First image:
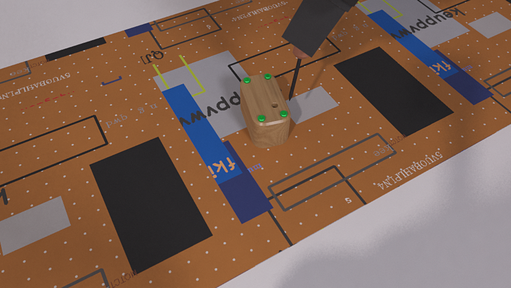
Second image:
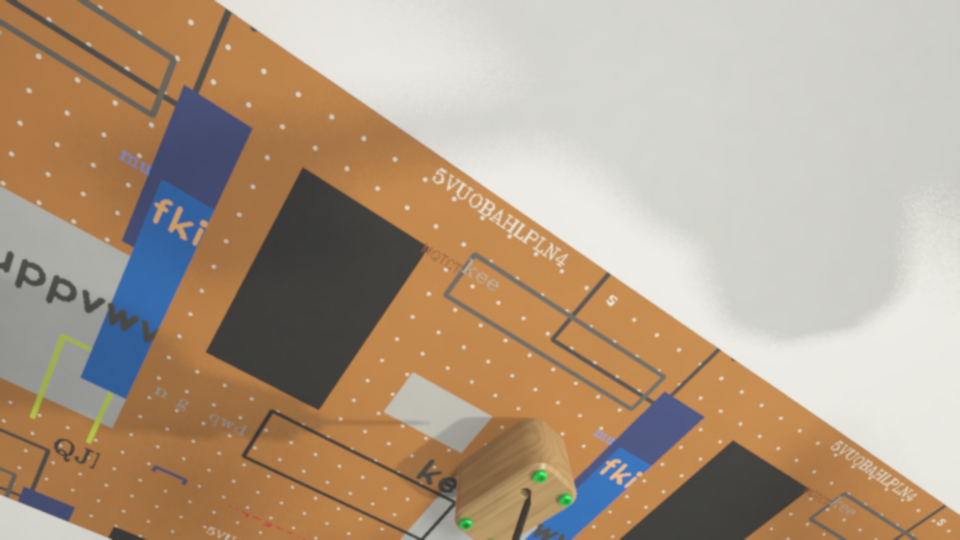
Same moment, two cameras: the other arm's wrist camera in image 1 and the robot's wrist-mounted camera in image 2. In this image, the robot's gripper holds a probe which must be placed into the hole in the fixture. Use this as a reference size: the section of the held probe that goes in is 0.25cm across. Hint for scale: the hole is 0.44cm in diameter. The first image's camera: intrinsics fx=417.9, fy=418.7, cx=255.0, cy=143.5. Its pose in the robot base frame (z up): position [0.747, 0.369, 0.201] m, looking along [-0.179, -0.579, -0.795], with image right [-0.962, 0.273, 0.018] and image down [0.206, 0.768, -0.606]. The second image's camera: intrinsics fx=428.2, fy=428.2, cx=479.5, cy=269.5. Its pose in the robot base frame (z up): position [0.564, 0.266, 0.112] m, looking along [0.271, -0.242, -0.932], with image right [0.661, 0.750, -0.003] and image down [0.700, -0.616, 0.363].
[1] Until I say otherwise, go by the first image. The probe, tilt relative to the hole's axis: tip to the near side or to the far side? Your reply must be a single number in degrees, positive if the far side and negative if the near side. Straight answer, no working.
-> -20

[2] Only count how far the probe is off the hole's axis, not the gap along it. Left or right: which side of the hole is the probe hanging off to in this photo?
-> right

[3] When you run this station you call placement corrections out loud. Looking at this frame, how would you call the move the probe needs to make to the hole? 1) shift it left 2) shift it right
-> 1

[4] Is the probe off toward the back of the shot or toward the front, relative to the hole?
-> Toward the front

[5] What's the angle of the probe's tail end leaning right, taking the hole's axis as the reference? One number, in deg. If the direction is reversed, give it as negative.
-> 7

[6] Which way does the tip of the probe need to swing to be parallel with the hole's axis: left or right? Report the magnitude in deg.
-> Right, 7°
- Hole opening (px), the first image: (274, 105)
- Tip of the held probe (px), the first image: (289, 101)
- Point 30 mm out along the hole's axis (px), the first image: (277, 72)
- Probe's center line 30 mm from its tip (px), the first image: (299, 58)
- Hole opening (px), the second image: (525, 492)
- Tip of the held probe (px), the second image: (530, 494)
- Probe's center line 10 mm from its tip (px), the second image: (522, 518)
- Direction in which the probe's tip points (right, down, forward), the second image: [0.36, -0.34, 0.87]
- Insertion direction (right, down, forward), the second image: [0.00, -0.36, 0.93]
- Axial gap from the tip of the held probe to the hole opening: 9.4 mm
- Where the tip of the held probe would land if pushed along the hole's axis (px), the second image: (527, 472)
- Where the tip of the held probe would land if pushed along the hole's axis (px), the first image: (288, 110)

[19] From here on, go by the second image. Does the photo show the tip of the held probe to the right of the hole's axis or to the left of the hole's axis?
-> Right

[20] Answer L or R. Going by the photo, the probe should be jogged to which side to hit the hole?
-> L

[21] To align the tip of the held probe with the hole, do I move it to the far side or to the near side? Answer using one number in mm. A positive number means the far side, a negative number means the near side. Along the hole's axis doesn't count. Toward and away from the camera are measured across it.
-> 9.9
